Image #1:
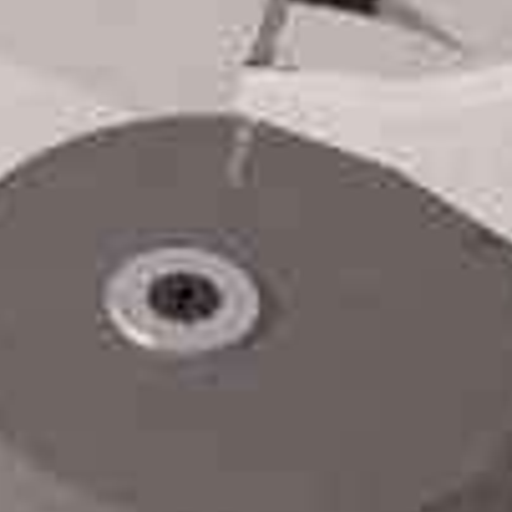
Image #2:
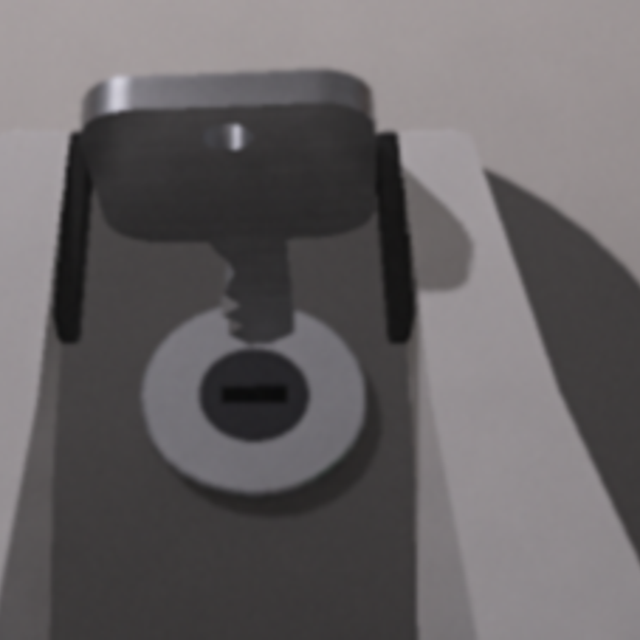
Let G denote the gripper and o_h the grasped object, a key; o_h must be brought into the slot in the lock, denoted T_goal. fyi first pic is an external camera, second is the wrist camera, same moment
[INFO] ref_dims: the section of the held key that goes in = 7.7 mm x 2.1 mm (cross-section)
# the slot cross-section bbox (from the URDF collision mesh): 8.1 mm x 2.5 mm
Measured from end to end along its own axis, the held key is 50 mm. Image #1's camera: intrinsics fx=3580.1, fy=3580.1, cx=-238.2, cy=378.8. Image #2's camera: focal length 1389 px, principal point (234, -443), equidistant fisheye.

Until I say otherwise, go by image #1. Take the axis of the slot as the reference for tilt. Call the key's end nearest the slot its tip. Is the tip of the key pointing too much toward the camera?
No
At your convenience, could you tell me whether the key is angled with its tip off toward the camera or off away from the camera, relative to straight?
Away
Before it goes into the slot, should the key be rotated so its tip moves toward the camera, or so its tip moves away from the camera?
It should be rotated so its tip moves toward the camera.
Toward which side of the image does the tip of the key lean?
Left
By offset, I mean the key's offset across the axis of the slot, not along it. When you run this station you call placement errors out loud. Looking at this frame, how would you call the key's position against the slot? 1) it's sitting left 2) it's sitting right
2
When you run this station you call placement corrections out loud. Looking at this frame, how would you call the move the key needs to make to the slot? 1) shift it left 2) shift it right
1
